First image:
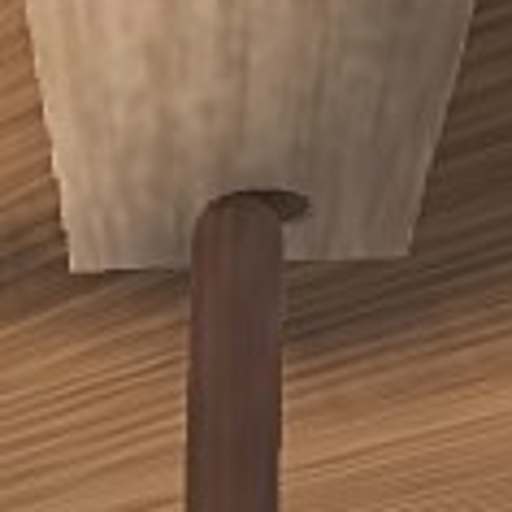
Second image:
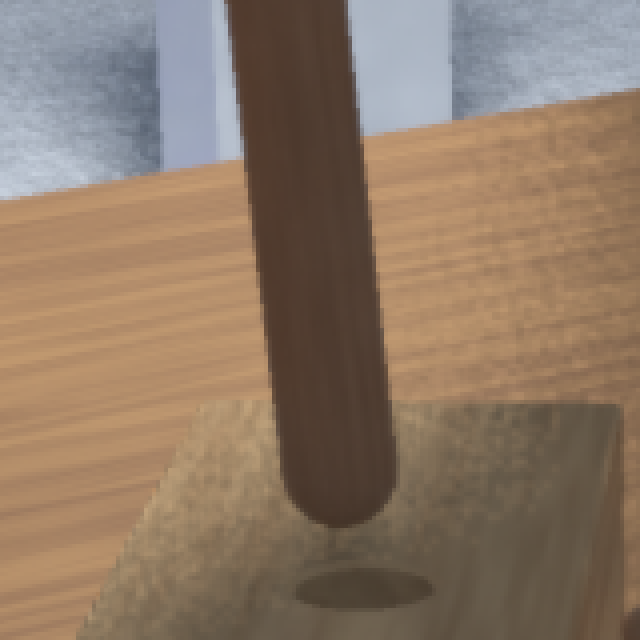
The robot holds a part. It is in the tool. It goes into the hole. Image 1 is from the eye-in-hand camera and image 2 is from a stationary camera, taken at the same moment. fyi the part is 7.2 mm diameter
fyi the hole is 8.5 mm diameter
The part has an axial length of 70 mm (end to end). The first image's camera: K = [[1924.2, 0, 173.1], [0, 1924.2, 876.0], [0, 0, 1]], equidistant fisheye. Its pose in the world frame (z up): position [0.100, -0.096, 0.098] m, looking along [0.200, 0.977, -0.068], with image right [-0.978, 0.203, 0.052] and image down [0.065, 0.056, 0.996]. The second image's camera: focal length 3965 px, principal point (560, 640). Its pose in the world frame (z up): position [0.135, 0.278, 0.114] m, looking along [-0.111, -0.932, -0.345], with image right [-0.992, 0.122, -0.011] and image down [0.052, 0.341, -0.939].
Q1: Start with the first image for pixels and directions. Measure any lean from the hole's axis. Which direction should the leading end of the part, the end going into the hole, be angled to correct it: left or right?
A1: left
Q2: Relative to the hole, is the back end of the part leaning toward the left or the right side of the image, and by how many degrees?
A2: Toward the left side, 5 degrees
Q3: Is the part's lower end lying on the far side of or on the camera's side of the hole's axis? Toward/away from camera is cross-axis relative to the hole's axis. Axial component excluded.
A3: Camera's side
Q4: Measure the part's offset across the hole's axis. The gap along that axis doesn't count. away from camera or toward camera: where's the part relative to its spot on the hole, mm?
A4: toward camera, 6.5 mm
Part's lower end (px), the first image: (238, 200)
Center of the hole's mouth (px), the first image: (258, 212)
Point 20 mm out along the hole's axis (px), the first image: (273, 441)
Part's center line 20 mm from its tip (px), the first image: (233, 438)
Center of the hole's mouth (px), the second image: (363, 584)
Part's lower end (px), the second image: (346, 524)
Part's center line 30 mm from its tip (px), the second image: (291, 47)
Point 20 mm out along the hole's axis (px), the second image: (354, 264)
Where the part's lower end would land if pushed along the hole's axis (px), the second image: (346, 549)
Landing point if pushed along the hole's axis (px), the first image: (237, 181)
